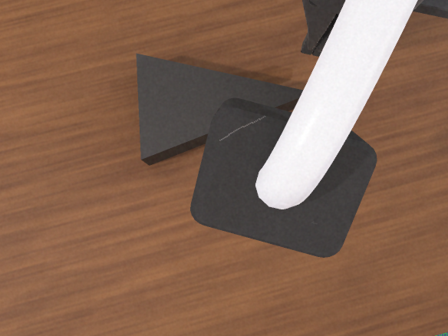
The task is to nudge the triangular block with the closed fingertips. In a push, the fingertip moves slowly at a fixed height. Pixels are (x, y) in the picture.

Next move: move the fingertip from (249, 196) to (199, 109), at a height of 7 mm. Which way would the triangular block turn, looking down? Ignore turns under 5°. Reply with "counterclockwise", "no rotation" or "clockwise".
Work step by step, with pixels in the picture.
In the picture, it goes mostly up.
The center of mass is at (198, 107).
The push's line passes through the center of mass.
Pushing up, through the center of mass, slides it with almost no turn.
Answer: no rotation
